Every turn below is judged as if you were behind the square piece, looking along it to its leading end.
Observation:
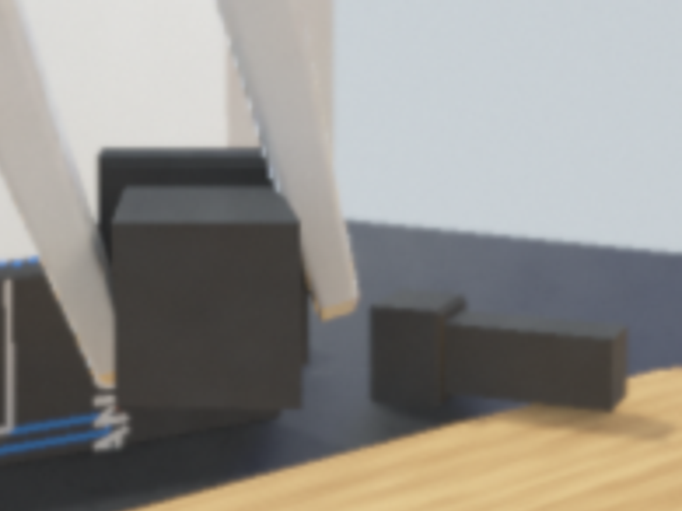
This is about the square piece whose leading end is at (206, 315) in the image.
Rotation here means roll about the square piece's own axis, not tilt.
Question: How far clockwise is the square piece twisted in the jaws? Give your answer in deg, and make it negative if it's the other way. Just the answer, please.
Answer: -17.6
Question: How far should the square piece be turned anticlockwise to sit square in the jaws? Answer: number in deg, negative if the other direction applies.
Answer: -17.6
